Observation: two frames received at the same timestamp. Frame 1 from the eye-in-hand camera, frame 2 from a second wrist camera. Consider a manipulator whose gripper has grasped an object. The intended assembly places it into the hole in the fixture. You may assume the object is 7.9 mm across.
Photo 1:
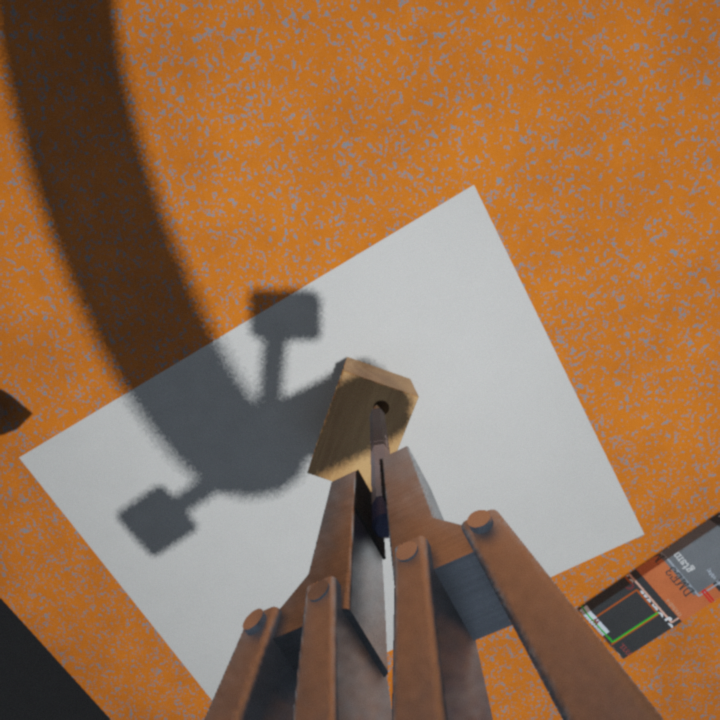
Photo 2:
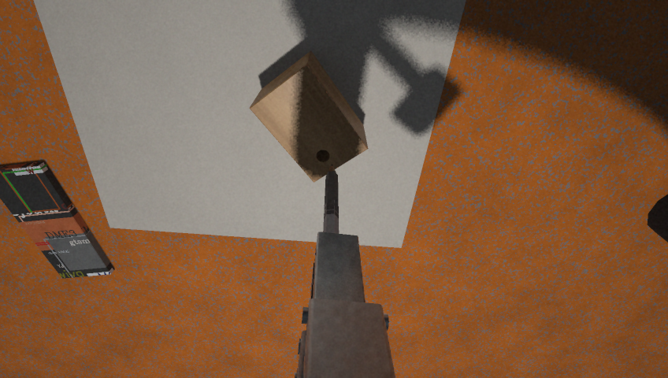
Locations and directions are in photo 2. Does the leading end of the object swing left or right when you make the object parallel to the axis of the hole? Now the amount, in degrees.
0°
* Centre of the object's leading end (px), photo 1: (376, 405)
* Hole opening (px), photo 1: (381, 407)
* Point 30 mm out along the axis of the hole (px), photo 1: (383, 426)
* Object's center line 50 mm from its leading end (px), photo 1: (379, 441)
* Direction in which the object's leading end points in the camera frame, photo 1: [0.02, -0.19, 0.98]
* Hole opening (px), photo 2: (323, 156)
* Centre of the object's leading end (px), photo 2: (331, 164)
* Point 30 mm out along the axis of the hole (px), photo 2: (321, 177)
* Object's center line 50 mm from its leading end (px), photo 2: (331, 207)
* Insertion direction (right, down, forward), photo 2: [0.00, -0.53, 0.85]
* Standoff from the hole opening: 1.2 cm
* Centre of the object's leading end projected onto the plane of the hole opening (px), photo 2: (332, 156)
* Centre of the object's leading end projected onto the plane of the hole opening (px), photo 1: (375, 399)
